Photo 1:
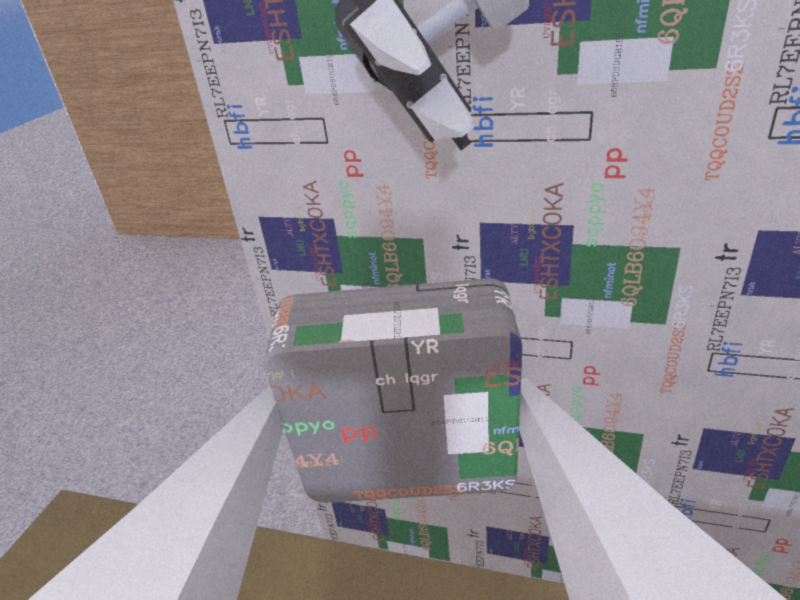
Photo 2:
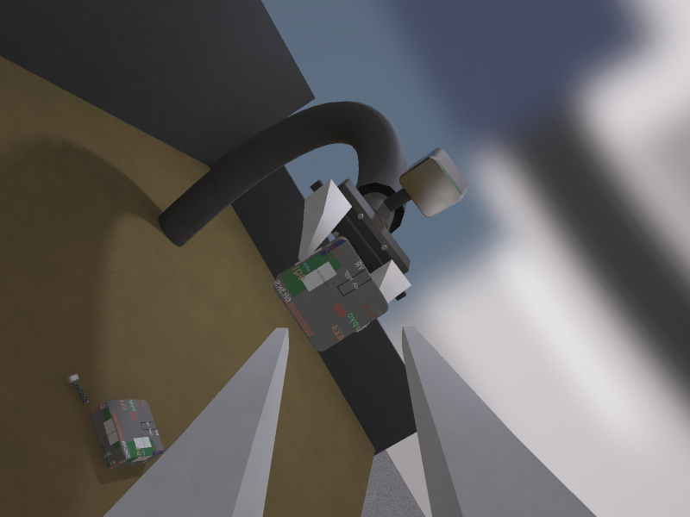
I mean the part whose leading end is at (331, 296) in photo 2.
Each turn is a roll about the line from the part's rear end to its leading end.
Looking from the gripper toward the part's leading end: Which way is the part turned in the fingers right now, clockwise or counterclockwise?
counterclockwise

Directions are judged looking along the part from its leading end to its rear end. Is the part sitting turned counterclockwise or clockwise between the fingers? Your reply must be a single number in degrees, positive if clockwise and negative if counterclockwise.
5
